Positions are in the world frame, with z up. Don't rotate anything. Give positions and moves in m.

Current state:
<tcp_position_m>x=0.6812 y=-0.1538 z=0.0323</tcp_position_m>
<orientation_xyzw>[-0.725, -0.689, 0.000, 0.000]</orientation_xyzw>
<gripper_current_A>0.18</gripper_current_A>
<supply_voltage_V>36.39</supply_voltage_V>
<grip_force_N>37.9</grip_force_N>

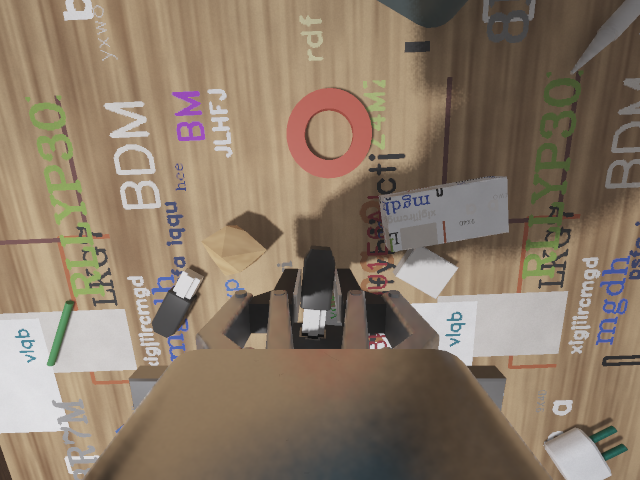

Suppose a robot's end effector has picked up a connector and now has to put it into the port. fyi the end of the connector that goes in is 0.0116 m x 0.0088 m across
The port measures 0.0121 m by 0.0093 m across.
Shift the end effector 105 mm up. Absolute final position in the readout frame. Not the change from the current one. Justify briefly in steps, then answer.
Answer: Now at x=0.6812 y=-0.1538 z=0.0323
Move by x=0.0000 y=0.0000 z=0.1050
x: 0.6812 + 0.0000 = 0.6812
y: -0.1538 + 0.0000 = -0.1538
z: 0.0323 + 0.1050 = 0.1373
So: x=0.6812 y=-0.1538 z=0.1373
